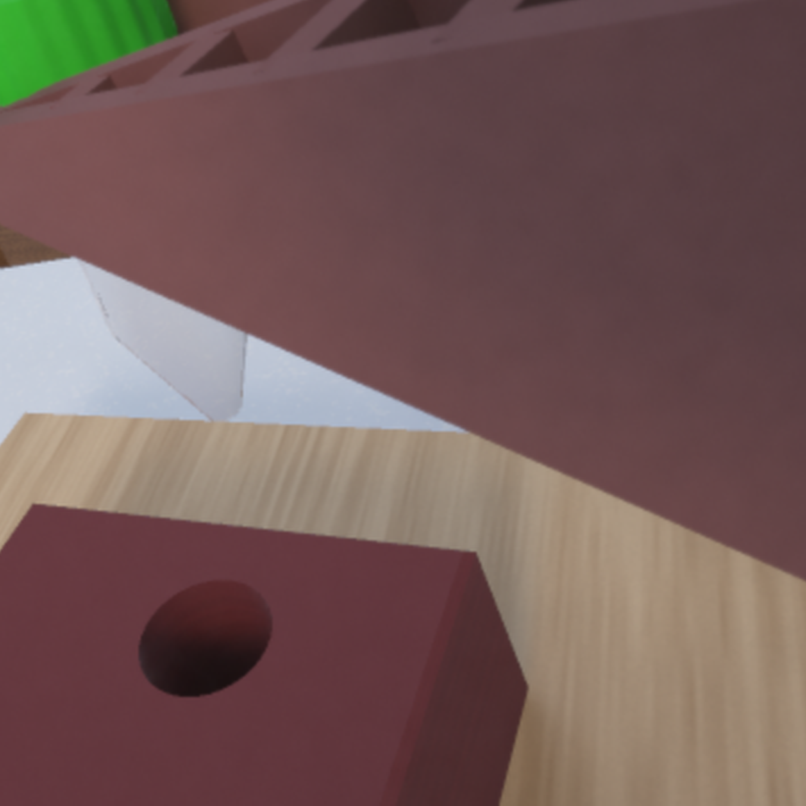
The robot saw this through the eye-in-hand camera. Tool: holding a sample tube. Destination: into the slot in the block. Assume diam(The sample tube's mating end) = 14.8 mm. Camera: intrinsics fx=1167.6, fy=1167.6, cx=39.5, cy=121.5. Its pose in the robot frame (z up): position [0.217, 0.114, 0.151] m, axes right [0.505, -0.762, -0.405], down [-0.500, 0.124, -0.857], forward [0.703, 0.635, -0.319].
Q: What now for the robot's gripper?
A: Shift the sample tube 12.7 mm to the left and 12.5 mm further from the camera. Then slide it straight in.

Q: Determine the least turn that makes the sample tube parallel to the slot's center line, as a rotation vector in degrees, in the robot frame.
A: [-1, -2, 0]

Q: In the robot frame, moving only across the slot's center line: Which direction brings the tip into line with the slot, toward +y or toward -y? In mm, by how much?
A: +y, 17.8 mm

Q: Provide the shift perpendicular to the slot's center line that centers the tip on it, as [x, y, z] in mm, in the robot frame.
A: [0.4, 17.8, 0.0]

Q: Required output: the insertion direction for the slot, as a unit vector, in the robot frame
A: [0.00, 0.00, -1.00]

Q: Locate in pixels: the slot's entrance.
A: [204, 635]

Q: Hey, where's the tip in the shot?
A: [223, 409]

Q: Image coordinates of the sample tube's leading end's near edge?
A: [229, 418]

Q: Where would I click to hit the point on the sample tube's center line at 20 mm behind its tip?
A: [154, 242]

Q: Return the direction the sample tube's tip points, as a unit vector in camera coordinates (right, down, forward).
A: [0.38, 0.87, 0.31]

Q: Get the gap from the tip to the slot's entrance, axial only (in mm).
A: 36.1 mm

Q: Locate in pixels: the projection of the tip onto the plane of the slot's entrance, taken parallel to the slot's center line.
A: [339, 663]
